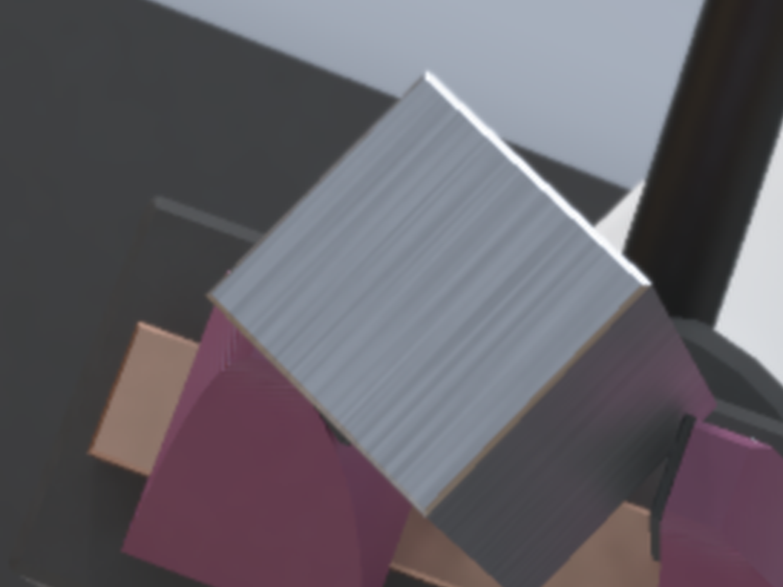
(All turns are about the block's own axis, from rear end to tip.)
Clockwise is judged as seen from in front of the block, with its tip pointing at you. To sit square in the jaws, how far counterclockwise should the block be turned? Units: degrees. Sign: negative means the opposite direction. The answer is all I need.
+25
